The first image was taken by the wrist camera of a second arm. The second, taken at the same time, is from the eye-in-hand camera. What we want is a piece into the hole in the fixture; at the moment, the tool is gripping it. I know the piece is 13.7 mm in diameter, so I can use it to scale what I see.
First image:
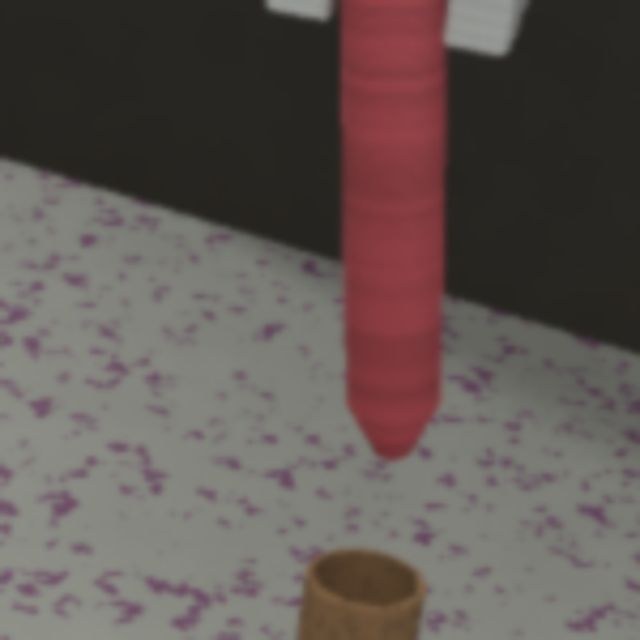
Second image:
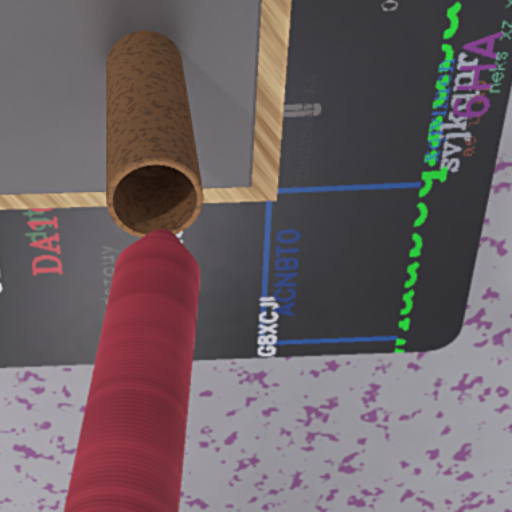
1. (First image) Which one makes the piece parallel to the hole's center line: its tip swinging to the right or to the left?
Left

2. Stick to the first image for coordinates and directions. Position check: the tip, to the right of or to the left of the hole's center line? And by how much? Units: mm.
0.8 mm right

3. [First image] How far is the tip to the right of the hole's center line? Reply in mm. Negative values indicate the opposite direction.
+0.8

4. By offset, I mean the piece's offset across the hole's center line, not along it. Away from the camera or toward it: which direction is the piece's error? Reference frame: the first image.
Away from the camera.

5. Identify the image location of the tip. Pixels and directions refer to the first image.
[392, 451]

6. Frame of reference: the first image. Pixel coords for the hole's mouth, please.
[366, 577]

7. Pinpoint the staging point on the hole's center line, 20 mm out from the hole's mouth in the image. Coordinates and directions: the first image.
[386, 456]

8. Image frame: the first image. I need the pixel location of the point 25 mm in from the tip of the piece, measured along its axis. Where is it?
[393, 288]

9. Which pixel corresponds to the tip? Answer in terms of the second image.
[162, 242]

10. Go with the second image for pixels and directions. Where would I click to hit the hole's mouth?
[154, 200]

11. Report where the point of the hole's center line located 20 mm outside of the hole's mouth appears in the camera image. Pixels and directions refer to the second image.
[160, 266]

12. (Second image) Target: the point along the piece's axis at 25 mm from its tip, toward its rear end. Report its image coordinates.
[146, 347]

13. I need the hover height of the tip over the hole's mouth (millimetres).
18.9

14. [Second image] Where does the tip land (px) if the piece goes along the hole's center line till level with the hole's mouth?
[156, 181]

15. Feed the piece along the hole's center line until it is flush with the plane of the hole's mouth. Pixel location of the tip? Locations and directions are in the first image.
[374, 564]
